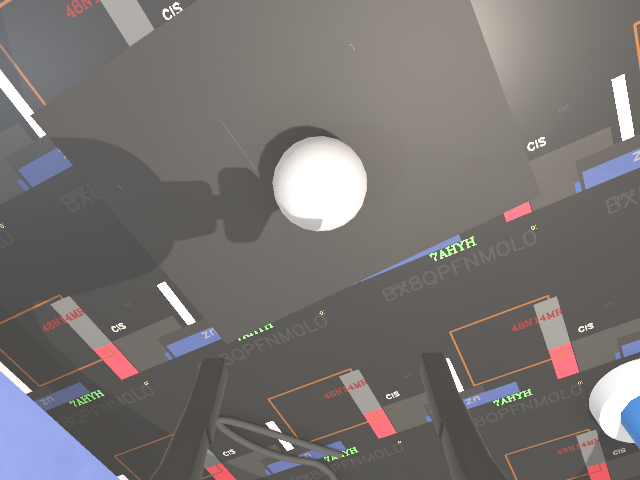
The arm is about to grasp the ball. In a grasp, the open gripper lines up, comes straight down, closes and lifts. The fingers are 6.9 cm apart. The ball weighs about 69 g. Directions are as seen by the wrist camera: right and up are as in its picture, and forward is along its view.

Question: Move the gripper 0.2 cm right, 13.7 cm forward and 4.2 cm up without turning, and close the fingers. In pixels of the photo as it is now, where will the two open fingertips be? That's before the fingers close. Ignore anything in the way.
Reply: (272, 245) and (376, 243)

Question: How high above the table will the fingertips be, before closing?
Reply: 4.1 cm

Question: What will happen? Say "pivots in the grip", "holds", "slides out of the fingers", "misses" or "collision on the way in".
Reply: misses
